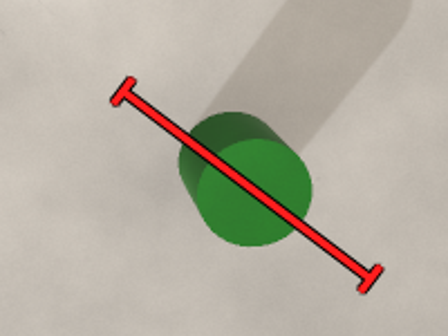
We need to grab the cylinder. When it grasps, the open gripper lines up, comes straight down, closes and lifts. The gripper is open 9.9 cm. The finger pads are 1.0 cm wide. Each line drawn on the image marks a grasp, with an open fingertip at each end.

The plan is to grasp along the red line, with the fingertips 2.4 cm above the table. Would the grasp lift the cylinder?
Yes
